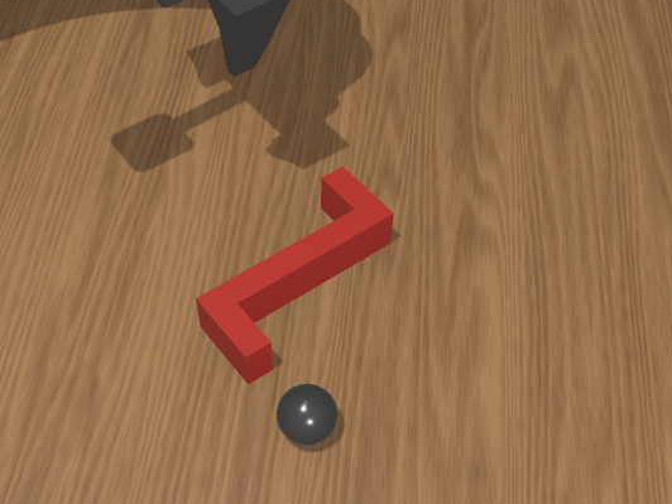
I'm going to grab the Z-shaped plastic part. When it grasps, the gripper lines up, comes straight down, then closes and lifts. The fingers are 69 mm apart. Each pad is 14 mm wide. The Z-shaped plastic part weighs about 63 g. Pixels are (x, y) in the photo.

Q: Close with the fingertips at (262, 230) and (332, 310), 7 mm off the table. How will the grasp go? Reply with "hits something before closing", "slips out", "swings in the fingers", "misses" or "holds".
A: holds
